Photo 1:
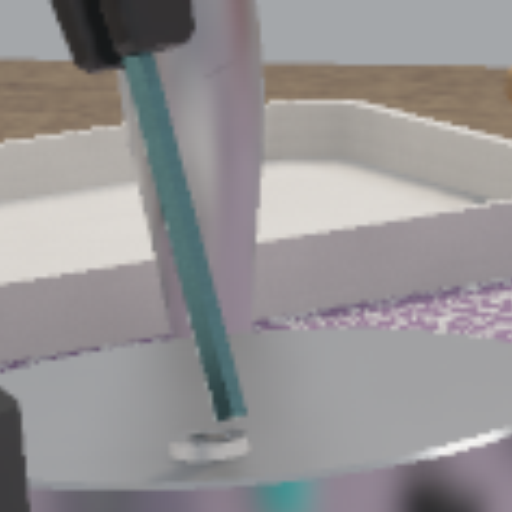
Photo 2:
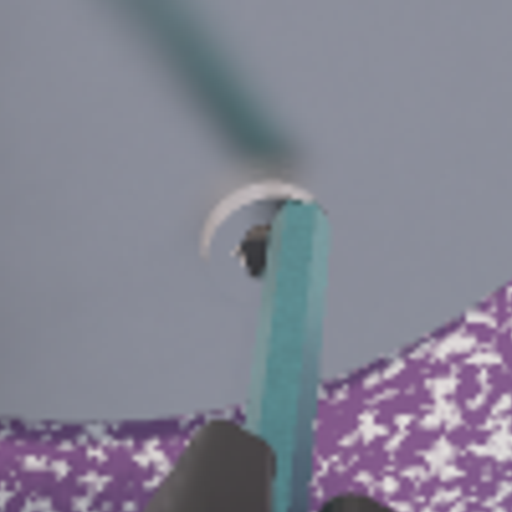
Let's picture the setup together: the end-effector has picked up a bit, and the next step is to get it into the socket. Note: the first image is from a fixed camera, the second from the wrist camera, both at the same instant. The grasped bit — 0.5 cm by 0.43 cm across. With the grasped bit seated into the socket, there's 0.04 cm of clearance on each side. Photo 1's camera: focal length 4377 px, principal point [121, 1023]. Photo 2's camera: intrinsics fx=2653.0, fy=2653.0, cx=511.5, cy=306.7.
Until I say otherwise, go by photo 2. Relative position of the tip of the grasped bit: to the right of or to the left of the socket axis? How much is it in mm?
right, 3.3 mm
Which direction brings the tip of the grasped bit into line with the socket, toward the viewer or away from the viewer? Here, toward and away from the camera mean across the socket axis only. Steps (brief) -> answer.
Photo 2: tip at [301, 224], socket at [269, 251]
Photo 1: tip at [231, 418], socket at [208, 436]
Let g be the gap along the axis, d the offset away from photo 2's camera, and s the offset to the right in photo 2
s ≈ 3.3 mm
In photo 2 it looks -1.2 mm out along the axis: 0.59 g + 0.81 d - 0.01 s = -1.2
In photo 1 it looks 2.2 mm out along the axis: 0.97 g - 0.22 d - 0.01 s = 2.2
Solving: g = 1.7 mm, d = -2.7 mm
Answer: away
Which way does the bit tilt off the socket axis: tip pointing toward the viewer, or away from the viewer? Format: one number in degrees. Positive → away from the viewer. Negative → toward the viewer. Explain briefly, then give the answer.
Tip at [301, 224]
30 mm back along its center line: [284, 382]
If it were straight, that would be at [391, 441]
The difference has a component of 81.1 px toward the viewer
At about 10.46 px/mm, that's 81.1 / 10.46 = 7.8 mm
Its rear end leans asin(7.8 / 30) = 15° that way, so its tip points away from the viewer
Answer: 15
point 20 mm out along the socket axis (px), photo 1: [197, 294]
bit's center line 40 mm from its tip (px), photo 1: [158, 138]
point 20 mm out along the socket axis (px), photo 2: [325, 391]
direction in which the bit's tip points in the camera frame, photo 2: [-0.03, -0.41, 0.91]
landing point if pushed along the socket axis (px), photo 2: [296, 213]
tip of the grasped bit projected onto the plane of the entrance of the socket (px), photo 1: [232, 430]
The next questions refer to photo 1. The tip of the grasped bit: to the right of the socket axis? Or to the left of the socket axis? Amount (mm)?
right, 3.4 mm
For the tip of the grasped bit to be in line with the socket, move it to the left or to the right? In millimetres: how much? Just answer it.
left, 3.4 mm
